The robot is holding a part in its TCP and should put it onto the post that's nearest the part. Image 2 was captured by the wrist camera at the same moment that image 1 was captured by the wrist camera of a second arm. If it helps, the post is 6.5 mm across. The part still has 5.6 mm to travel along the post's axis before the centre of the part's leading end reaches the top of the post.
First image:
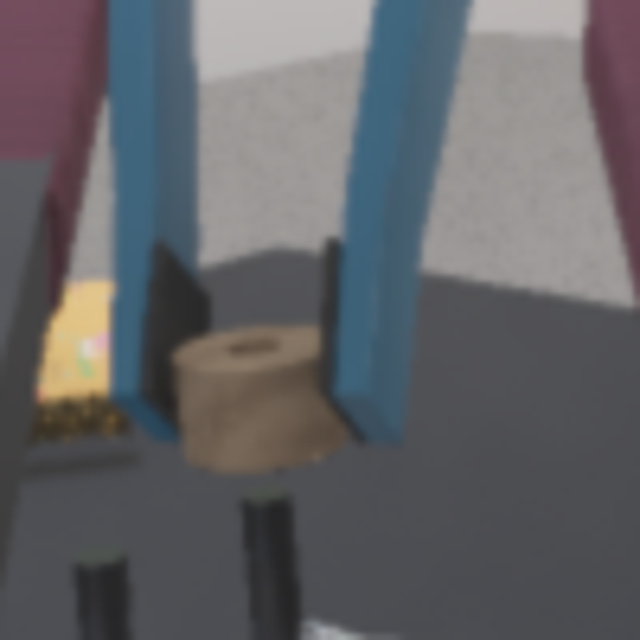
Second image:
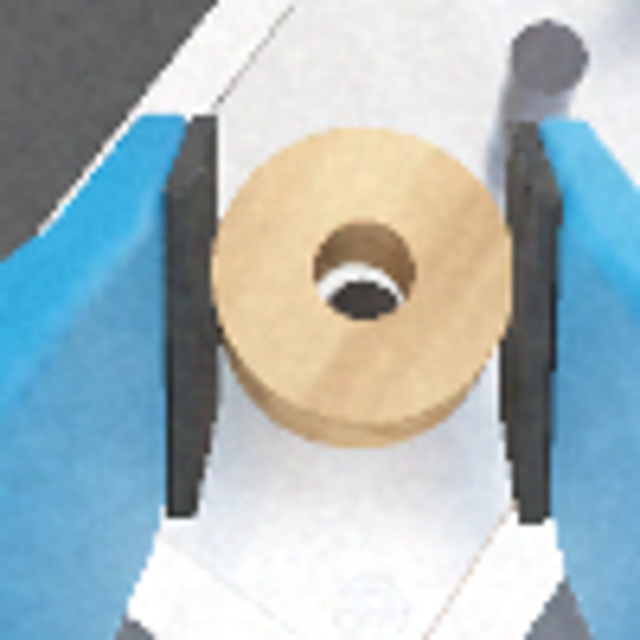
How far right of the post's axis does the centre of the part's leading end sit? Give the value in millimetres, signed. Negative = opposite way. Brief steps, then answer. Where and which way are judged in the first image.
Bottom at [266, 446], post at [265, 492]
Gap along the axis ≈ 5.6 mm
Pushed straight on, it lands at [270, 491]
Its miss has a component of 4.7 px right
Scale that way ≈ 7.92 px/mm
Offset = 4.7 / 7.92 = 0.6 mm
Final answer: 0.6
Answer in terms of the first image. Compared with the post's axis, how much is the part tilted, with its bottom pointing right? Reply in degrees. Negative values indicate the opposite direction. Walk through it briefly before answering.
Bottom at [266, 446]
10 mm back along its center line: [257, 367]
If it were straight, that would be at [259, 367]
The difference has a component of 2.2 px left
At about 7.91 px/mm, that's 2.2 / 7.91 = 0.3 mm
Its top leans asin(0.3 / 10) = 2° that way, so its bottom points right
Final answer: 2
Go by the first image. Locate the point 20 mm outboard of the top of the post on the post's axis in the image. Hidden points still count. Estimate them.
[251, 334]
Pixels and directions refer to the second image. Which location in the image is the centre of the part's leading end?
[356, 310]
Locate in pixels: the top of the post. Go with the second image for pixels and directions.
[362, 320]
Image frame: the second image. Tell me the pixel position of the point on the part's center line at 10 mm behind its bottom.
[362, 278]
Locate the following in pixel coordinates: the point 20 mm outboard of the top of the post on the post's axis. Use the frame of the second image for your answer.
[366, 254]
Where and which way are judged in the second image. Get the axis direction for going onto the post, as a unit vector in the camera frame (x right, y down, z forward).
[0.01, 0.32, 0.95]
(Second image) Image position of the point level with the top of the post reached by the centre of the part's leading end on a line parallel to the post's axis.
[356, 327]
